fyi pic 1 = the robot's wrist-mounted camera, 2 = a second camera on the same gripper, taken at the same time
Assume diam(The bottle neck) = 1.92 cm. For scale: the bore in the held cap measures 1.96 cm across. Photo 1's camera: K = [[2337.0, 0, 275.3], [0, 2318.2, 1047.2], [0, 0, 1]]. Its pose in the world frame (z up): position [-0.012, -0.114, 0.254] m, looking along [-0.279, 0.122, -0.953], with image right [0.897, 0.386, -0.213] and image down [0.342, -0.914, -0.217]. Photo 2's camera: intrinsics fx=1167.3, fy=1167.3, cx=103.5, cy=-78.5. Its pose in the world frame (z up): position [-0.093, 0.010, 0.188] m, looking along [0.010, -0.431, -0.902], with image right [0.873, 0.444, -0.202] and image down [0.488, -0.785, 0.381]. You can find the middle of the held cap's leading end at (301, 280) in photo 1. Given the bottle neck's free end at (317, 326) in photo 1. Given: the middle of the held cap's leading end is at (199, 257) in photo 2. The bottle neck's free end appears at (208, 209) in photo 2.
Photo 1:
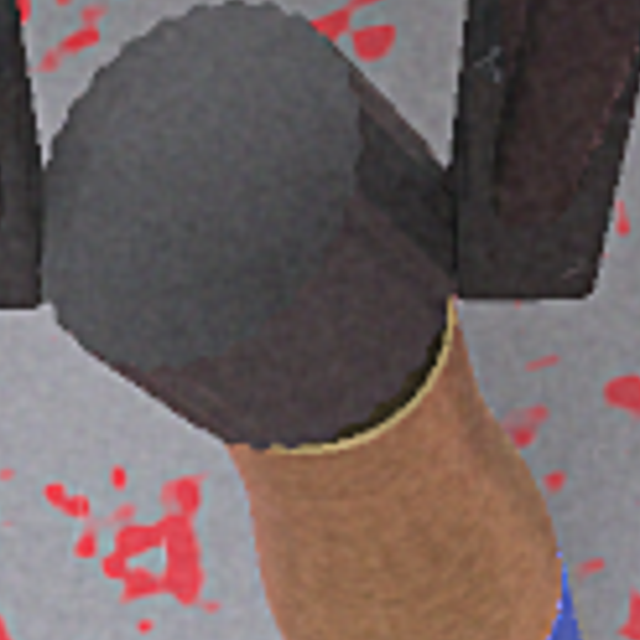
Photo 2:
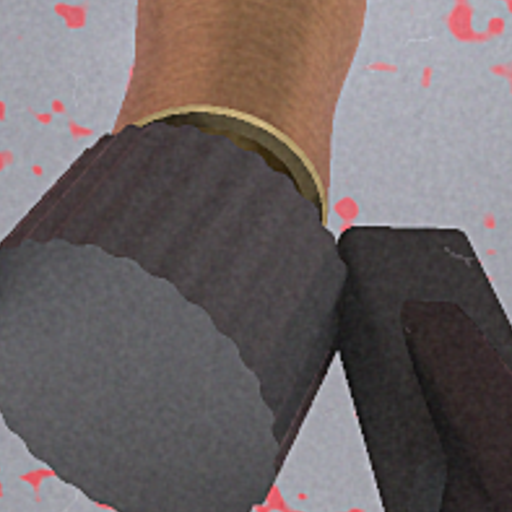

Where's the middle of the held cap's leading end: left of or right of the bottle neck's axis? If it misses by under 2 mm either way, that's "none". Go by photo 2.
none
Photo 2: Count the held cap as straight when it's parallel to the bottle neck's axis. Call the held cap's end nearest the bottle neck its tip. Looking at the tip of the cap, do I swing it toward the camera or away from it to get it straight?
Away
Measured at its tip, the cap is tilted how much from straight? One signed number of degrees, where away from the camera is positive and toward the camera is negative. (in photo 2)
-5°
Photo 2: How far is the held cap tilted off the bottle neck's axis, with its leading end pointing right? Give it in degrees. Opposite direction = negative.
+17
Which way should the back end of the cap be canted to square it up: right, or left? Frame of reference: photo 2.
It should be canted right.
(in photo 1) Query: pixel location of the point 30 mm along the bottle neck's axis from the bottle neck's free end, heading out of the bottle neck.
(216, 63)
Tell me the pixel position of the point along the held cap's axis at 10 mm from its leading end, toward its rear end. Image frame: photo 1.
(226, 215)
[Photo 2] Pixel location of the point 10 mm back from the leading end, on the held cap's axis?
(140, 344)
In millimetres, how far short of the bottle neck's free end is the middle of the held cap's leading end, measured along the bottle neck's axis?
6.2 mm
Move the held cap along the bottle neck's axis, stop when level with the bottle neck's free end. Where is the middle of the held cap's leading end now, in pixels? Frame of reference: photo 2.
(209, 209)
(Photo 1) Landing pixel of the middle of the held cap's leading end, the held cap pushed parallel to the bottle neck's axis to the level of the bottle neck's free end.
(318, 326)
